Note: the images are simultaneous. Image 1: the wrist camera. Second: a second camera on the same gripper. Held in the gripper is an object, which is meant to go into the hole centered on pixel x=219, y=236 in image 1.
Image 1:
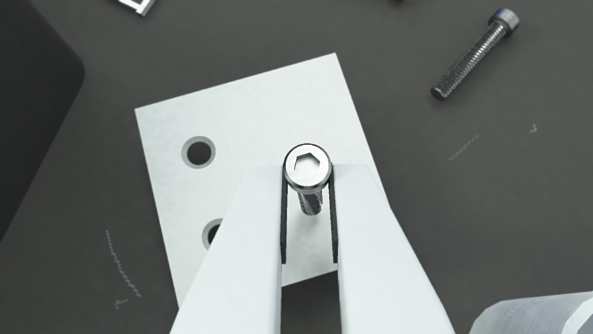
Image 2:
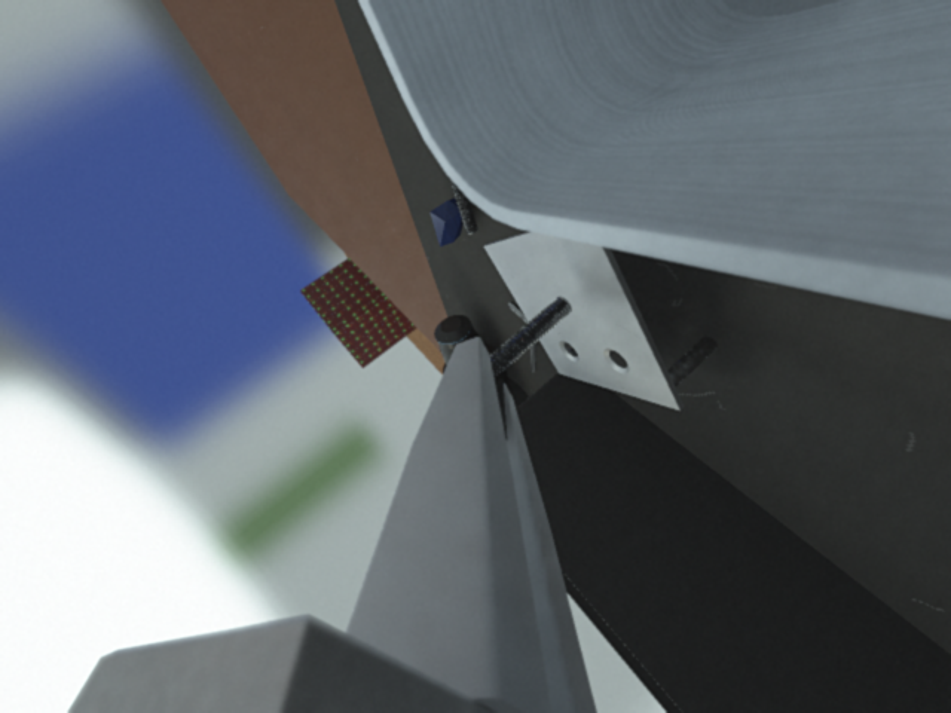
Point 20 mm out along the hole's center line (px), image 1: (205,223)
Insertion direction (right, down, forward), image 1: [0.03, 0.28, 0.96]
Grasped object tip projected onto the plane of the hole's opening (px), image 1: (311,210)
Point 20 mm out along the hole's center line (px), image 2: (570,401)
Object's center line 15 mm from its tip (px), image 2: (527,336)

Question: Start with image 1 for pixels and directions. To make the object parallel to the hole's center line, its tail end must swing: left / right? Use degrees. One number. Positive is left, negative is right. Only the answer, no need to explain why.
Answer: -1
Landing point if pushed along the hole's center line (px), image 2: (580,291)
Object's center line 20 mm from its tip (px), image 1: (309,187)
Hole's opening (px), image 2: (616,361)

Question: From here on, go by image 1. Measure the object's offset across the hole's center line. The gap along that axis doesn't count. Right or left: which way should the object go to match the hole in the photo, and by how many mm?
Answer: Left, 24.9 mm

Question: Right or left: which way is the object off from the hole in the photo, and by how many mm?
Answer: Right, 24.9 mm

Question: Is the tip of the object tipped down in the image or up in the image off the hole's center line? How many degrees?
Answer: 1° up
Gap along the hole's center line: 6.3 mm
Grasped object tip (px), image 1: (311,205)
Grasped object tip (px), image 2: (564,304)

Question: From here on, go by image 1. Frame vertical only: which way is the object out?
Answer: Toward the top

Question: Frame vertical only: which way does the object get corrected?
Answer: Toward the bottom
